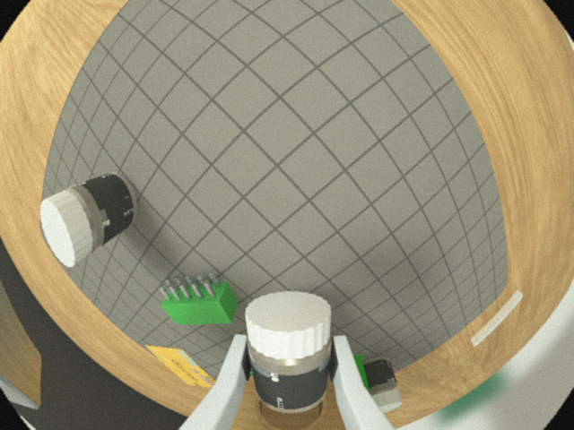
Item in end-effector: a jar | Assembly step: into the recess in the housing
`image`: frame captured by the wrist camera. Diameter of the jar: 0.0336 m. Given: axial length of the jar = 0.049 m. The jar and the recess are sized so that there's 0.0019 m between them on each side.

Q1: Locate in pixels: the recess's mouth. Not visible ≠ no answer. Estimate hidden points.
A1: [290, 403]

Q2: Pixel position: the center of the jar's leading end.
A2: [291, 388]

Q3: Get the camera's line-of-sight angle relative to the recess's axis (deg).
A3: 17°

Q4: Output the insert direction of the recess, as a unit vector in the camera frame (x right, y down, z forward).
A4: [0.00, 0.93, 0.36]

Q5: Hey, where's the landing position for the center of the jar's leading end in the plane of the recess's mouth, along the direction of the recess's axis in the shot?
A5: [290, 404]

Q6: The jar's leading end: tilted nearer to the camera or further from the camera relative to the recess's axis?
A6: nearer

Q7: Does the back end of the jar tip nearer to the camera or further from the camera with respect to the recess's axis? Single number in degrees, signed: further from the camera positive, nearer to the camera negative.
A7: 17

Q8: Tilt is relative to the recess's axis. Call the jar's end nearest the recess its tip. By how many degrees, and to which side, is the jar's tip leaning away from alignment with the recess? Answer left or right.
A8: 3 degrees, right

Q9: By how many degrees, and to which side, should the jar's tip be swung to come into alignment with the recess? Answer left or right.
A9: 3 degrees, left

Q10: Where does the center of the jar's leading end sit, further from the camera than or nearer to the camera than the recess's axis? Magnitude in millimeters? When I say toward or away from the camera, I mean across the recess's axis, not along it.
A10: nearer, 1.0 mm

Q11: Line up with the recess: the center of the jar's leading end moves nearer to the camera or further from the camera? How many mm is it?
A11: further, 1.0 mm

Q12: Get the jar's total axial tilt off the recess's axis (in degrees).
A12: 18°
